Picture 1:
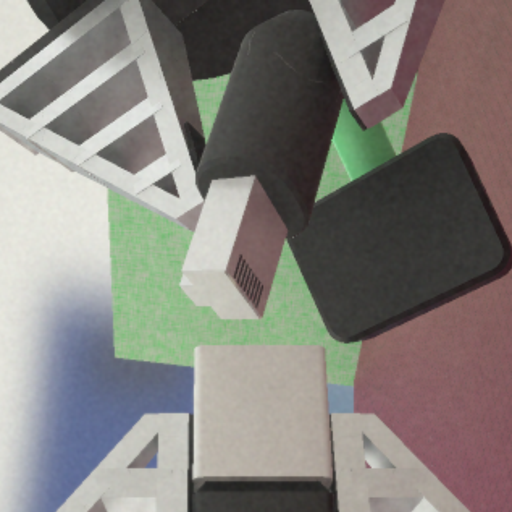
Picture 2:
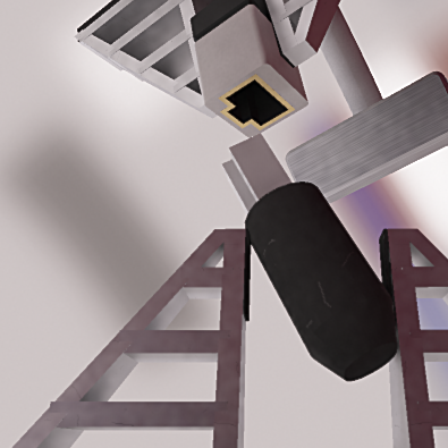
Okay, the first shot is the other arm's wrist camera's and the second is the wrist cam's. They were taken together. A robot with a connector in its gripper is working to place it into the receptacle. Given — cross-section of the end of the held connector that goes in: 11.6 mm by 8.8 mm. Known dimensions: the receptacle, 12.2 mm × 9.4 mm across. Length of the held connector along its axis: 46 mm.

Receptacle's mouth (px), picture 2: [257, 103]
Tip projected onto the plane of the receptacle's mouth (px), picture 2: [240, 114]
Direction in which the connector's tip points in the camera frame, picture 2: [-0.43, -0.73, 0.53]
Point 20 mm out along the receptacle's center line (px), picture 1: [253, 240]
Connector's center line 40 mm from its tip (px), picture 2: [352, 331]

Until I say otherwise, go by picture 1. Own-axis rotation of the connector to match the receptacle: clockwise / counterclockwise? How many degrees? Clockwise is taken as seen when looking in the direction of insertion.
Counterclockwise, 27°

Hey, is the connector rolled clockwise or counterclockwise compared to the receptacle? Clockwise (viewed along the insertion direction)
Clockwise

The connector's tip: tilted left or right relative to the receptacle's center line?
Left

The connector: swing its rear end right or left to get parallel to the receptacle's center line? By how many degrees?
Left, 16°
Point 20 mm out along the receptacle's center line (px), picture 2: [277, 187]
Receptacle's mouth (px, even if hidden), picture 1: [256, 374]

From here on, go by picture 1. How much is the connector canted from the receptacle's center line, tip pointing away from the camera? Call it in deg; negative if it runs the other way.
+1

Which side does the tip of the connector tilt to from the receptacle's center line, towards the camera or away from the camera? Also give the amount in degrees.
Away, 1°
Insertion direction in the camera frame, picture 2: [-0.20, -0.87, 0.46]
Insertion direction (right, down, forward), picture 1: [0.00, 0.92, -0.38]
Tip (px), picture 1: [222, 296]
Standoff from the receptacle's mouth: 11.3 mm
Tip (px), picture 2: [250, 159]

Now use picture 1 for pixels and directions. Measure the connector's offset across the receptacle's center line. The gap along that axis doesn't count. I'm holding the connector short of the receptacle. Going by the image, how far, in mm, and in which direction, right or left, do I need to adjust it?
4.3 mm, right
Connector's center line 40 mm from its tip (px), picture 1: [294, 68]
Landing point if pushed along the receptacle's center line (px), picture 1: [222, 374]

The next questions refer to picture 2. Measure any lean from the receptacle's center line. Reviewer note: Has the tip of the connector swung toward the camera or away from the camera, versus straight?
The tip has swung 6° away from the camera.

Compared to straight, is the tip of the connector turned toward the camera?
No
